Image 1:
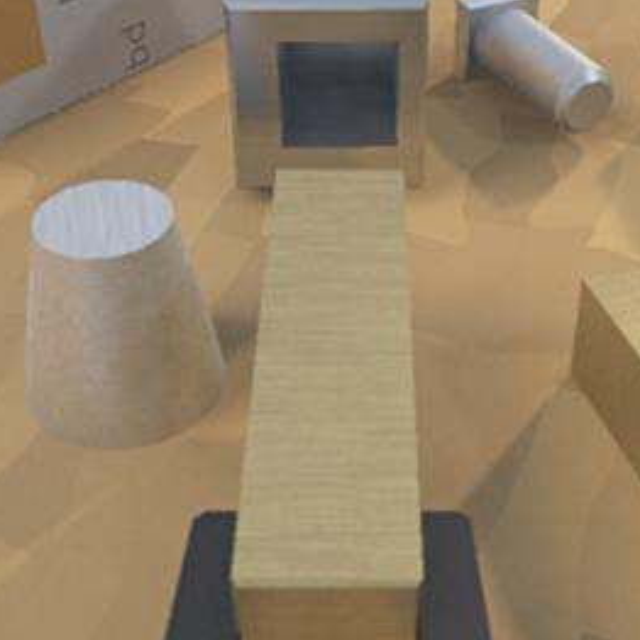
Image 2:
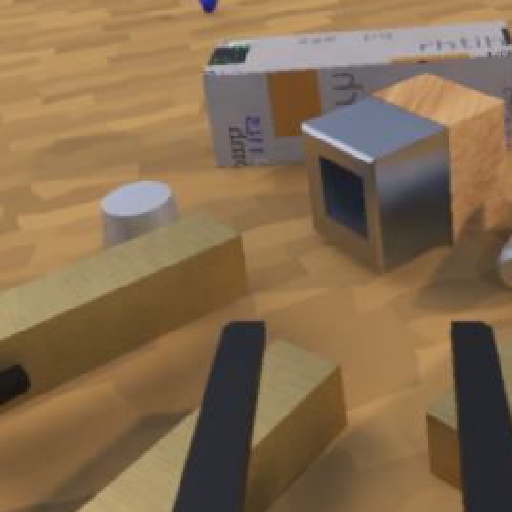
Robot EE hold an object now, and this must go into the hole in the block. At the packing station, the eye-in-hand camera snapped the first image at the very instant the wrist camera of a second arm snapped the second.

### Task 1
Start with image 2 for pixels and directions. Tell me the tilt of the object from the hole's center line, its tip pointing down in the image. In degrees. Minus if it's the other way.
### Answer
0.5
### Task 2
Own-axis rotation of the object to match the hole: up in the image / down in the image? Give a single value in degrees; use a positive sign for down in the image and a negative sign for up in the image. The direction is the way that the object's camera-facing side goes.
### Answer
0.0
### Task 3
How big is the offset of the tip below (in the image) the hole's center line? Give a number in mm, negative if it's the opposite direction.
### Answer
0.2
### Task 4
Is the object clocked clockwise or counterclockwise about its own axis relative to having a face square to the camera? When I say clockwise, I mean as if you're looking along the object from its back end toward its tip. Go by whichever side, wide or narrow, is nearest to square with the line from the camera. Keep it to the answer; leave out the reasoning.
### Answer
clockwise
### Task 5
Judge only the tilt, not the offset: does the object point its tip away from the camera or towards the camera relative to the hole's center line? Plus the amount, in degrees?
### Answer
towards, 0.3°
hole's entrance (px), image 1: (339, 95)
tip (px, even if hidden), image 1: (340, 220)
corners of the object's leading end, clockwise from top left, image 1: (280, 170), (399, 170), (397, 266), (285, 266)
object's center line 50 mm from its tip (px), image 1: (334, 421)
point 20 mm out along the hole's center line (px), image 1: (338, 147)
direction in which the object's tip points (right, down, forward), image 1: [0.00, -0.59, 0.81]
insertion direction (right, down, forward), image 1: [-0.01, -0.59, 0.81]
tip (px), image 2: (228, 250)
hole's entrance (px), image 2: (343, 197)
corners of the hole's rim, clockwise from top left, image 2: (318, 154), (362, 177), (368, 241), (325, 215)
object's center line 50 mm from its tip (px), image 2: (71, 320)
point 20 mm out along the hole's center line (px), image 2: (293, 219)
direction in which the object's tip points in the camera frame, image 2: [0.78, -0.32, 0.54]
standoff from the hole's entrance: 44.6 mm
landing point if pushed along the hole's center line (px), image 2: (344, 197)
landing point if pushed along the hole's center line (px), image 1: (342, 94)
